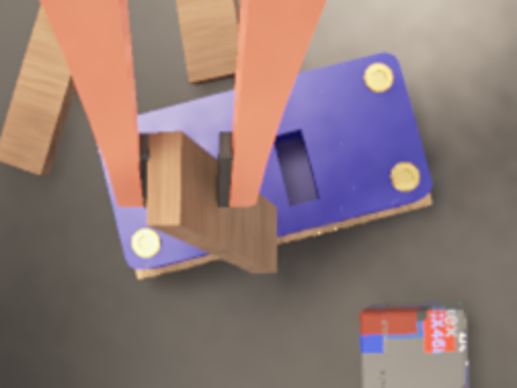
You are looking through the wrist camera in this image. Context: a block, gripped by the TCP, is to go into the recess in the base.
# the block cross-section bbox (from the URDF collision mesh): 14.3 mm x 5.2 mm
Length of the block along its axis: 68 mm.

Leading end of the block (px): (265, 240)
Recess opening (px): (295, 167)
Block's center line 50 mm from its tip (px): (199, 199)
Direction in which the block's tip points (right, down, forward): [0.27, 0.14, 0.95]
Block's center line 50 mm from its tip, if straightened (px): (252, 234)
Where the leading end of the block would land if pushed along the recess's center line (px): (265, 240)

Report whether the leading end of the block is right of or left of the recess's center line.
Left

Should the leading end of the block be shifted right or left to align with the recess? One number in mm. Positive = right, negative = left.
6.6

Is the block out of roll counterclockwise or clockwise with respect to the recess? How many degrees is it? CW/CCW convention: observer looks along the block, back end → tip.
Clockwise, 13.5°

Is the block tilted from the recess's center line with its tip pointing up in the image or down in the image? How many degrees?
Down, 6.9°

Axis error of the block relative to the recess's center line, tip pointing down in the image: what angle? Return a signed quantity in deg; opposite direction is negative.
6.9

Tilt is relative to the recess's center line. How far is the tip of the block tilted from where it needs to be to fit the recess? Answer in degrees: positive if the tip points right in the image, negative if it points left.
+10.4°

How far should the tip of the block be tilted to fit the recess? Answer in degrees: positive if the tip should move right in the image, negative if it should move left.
-10.4°

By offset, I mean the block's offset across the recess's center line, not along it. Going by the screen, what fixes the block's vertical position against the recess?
Bring it higher
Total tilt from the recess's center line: 12.5°
